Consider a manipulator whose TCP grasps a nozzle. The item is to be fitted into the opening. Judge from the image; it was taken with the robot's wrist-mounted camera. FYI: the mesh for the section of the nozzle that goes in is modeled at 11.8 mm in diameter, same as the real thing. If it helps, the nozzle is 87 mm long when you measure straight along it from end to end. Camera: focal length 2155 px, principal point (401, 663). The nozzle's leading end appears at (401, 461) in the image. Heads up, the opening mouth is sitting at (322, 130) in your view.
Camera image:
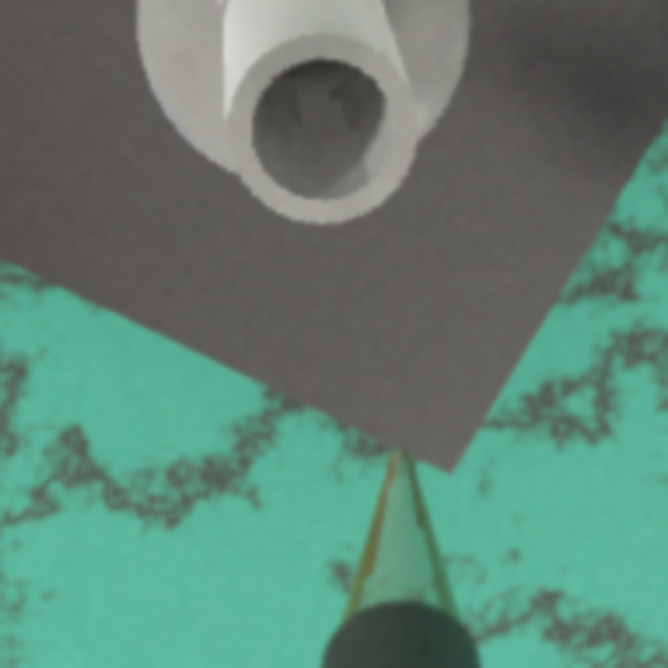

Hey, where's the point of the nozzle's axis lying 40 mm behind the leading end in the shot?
(401, 637)
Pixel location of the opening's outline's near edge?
(309, 59)
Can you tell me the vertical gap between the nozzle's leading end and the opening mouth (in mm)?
42 mm
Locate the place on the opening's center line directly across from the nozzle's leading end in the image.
(343, 251)
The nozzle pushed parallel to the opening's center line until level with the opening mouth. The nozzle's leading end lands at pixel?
(372, 315)
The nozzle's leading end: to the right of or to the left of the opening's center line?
right
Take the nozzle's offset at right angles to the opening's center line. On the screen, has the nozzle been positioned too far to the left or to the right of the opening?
It has been positioned too far to the right.
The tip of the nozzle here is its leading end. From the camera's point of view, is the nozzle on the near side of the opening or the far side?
The far side.
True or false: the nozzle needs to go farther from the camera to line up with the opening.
False
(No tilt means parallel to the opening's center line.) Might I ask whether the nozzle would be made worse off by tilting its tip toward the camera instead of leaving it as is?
No
